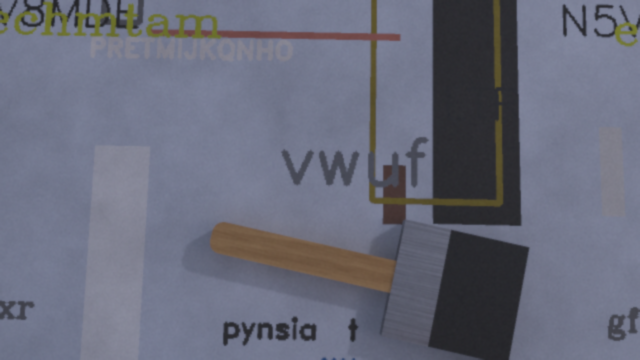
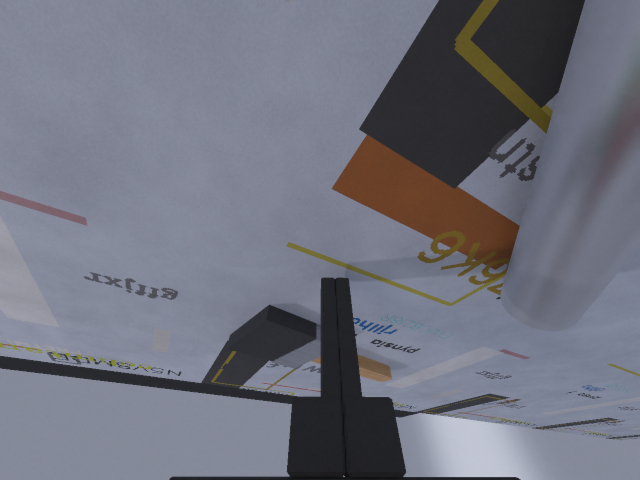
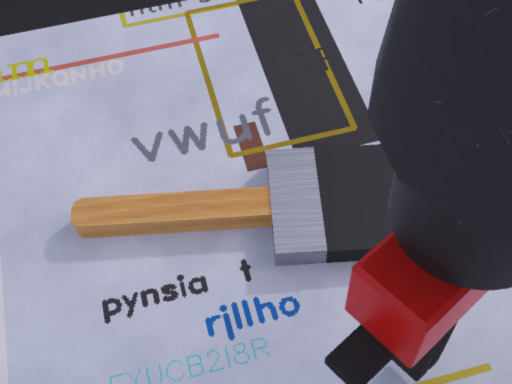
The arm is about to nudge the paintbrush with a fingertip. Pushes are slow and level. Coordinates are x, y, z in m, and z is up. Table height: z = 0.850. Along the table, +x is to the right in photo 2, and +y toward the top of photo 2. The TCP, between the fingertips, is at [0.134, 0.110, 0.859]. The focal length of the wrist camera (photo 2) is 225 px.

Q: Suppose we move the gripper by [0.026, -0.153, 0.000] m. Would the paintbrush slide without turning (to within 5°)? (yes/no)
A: no
